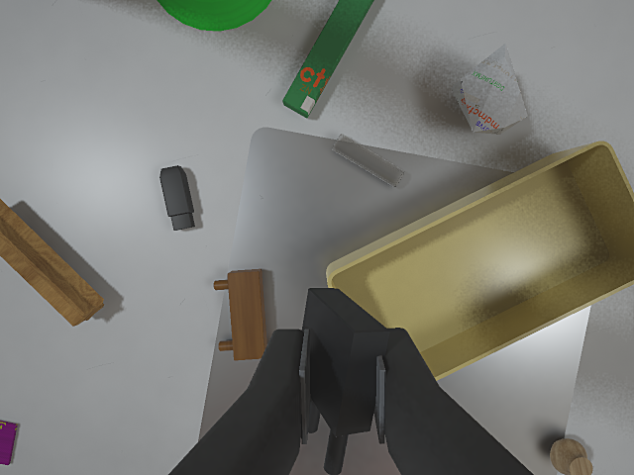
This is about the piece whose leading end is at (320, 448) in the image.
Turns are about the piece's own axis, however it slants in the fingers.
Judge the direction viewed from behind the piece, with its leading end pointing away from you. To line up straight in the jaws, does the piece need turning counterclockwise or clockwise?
Clockwise
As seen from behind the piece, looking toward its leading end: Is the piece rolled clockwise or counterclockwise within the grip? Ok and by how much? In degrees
Counterclockwise, 24 degrees
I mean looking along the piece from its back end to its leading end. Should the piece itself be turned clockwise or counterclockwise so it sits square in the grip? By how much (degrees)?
Clockwise, 24 degrees
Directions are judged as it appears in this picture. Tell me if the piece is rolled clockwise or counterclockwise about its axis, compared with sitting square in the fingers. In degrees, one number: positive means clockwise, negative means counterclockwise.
-24
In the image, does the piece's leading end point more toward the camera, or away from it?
Away
